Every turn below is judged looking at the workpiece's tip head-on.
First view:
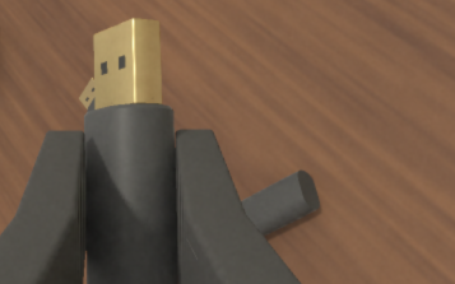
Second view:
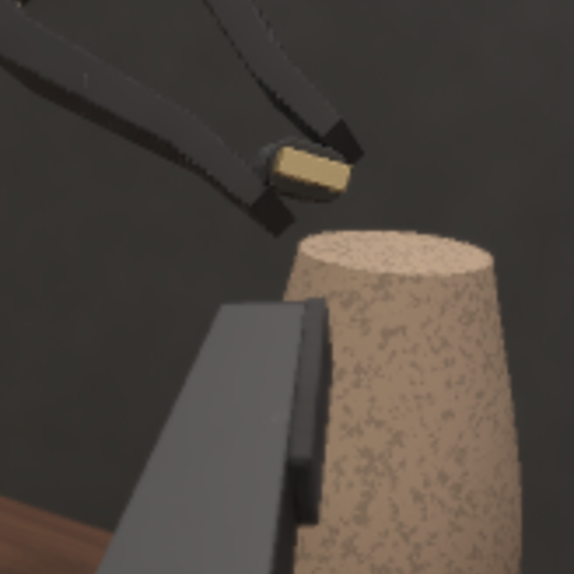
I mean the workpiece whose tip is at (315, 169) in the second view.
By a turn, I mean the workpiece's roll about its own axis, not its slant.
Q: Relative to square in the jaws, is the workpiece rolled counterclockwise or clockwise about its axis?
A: counterclockwise
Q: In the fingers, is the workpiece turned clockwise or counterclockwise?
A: counterclockwise
